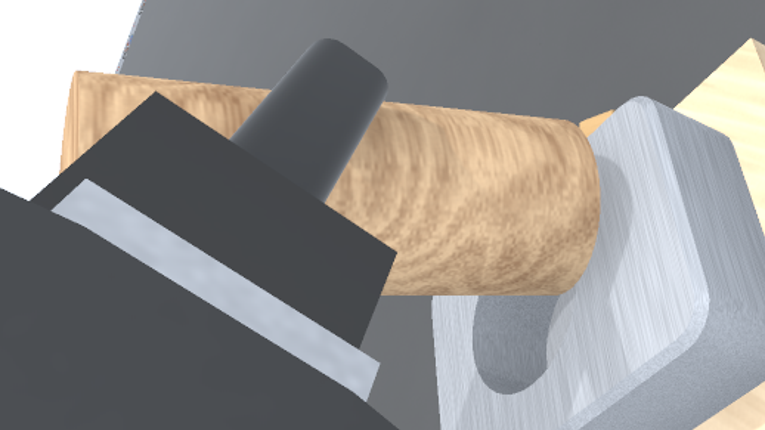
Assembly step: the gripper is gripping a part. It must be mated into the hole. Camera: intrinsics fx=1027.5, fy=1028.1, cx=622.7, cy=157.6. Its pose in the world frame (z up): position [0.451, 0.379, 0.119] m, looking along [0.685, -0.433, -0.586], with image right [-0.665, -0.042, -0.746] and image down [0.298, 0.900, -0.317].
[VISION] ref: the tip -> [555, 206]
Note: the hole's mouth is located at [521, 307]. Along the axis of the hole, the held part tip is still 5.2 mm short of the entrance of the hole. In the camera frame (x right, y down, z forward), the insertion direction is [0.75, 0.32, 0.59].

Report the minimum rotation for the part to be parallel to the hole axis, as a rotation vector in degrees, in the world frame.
[12, -10, 0]
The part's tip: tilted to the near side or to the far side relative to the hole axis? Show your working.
If it were straight, the part would be seen about 57° from end-on
It's seen about 61° from end-on
Its rear end leans 61 - 57 = 4° to the far side, so its tip points to the near side
Answer: Near side
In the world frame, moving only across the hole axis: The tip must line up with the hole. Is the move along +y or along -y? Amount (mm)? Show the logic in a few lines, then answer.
Move toward the bottom of the picture ≈ 18.0 mm, along [0.41, 0.91, 0.00]
Move to the far side ≈ 7.8 mm, along [0.91, -0.41, 0.00]
y: 18.0 × 0.91 + 7.8 × -0.41 = 13.2 mm
Answer: +y, 13.2 mm
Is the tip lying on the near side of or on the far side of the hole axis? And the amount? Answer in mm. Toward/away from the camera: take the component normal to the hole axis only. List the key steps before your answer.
Tip at [555, 206], hole at [521, 307]
Gap along the axis ≈ 5.2 mm
Pushed straight in, it lands at [579, 215]
Its miss has a component of 25.5 px to the near side
Scale that way ≈ 3.26 px/mm
Offset = 25.5 / 3.26 = 7.8 mm
Answer: Near side, 7.8 mm
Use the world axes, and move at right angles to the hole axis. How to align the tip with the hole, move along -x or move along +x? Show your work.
Move toward the bottom of the picture ≈ 18.0 mm, along [0.41, 0.91, 0.00]
Move to the far side ≈ 7.8 mm, along [0.91, -0.41, 0.00]
x: 18.0 × 0.41 + 7.8 × 0.91 = 14.5 mm
Answer: +x
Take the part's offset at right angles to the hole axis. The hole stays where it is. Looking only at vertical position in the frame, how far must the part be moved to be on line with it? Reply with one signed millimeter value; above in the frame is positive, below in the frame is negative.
-18.0 mm
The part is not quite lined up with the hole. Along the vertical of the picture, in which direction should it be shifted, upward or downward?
Downward
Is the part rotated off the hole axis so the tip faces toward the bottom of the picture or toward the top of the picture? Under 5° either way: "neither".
Up
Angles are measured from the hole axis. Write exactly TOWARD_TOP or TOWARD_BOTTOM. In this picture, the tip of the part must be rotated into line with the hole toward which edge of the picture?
TOWARD_BOTTOM
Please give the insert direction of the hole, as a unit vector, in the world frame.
[0.00, 0.00, -1.00]
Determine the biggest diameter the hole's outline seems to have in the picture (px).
174 px
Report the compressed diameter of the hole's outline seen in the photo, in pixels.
94 px
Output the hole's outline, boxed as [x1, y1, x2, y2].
[472, 225, 575, 394]
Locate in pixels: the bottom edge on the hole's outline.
[493, 391]
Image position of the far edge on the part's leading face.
[516, 196]
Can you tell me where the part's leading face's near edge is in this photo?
[599, 219]
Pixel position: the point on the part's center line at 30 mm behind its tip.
[381, 198]
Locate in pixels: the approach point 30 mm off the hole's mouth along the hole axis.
[367, 263]
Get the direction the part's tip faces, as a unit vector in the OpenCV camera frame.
[0.84, 0.07, 0.53]
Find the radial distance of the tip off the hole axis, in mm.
19.6 mm
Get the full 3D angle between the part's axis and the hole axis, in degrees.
16°
